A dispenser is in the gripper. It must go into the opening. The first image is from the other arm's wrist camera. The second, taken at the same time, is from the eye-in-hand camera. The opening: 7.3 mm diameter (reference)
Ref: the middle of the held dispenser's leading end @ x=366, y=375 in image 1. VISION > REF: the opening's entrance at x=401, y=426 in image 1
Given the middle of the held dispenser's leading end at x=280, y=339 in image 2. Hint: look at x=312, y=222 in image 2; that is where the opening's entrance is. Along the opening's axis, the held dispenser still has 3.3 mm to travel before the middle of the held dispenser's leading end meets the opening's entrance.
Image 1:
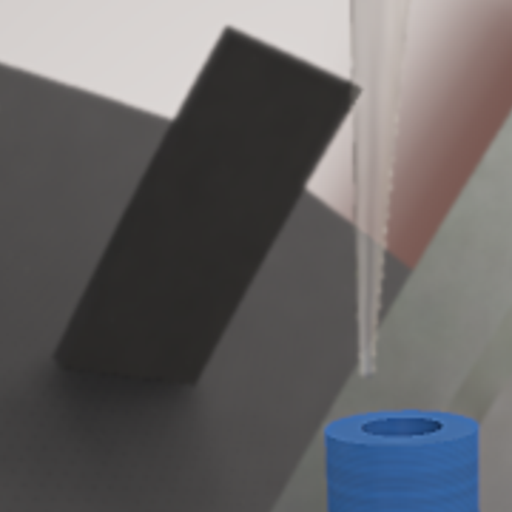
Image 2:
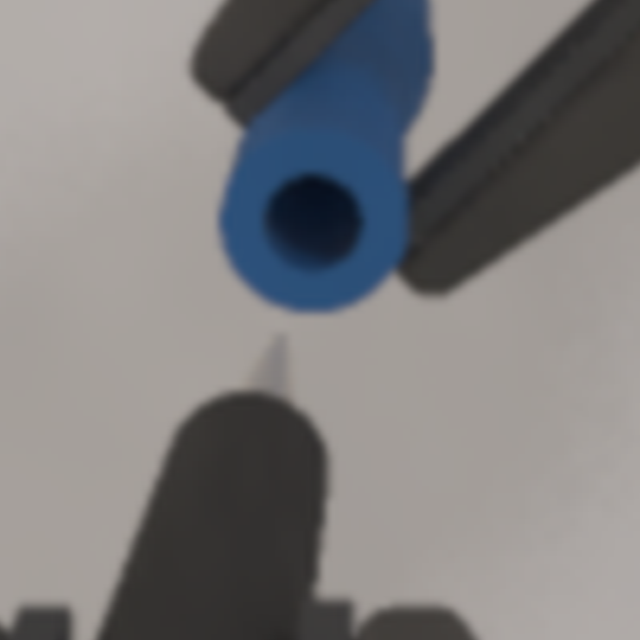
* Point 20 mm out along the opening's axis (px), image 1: x=397, y=201
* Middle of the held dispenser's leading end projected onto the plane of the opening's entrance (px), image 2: x=281, y=328
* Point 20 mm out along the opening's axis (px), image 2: x=303, y=287
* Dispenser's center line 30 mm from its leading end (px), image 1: x=377, y=54
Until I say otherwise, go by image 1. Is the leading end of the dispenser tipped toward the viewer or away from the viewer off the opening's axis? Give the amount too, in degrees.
Away, 3 degrees
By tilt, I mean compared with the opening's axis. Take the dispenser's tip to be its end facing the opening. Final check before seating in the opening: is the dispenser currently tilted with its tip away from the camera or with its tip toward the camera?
It is tilted with its tip 3° away from the camera.
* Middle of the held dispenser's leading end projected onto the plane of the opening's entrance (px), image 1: x=367, y=409
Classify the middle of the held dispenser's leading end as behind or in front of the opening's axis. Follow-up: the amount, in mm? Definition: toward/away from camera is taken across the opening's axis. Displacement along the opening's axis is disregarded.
Behind, 7.7 mm
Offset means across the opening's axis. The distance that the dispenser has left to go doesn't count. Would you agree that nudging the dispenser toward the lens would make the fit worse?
No
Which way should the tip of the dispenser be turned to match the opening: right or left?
Right
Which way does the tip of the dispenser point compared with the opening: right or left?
Left
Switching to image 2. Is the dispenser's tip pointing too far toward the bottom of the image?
Yes
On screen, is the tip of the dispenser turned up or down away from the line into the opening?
down
